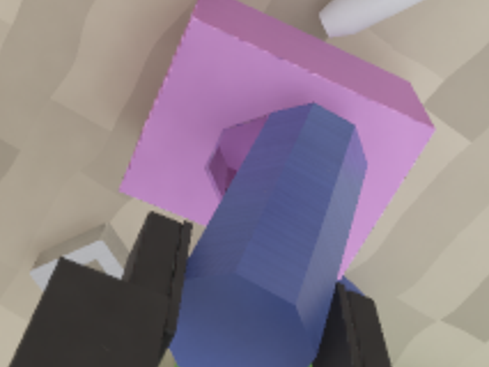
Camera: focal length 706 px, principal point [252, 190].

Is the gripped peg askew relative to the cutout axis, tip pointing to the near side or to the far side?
Near side
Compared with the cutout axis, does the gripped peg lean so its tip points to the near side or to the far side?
Near side
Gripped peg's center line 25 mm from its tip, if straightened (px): [315, 201]
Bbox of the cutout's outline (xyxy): [210, 119, 320, 218]
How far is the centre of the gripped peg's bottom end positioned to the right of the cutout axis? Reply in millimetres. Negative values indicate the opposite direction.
12
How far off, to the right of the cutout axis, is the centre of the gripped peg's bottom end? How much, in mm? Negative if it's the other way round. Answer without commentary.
12
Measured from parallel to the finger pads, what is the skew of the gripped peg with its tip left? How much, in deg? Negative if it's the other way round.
-11
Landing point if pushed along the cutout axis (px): [307, 142]
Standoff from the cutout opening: 8 mm
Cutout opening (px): [265, 170]
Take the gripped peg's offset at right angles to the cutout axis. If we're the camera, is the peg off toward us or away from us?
toward us
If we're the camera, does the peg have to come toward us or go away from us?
away from us
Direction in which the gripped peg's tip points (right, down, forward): [0.26, -0.52, 0.81]
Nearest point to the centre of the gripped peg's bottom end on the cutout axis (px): [265, 184]
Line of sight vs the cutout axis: 26°
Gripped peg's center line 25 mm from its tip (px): [288, 207]
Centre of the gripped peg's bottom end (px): [309, 155]
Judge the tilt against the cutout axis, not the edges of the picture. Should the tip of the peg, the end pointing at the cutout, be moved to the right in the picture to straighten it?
No
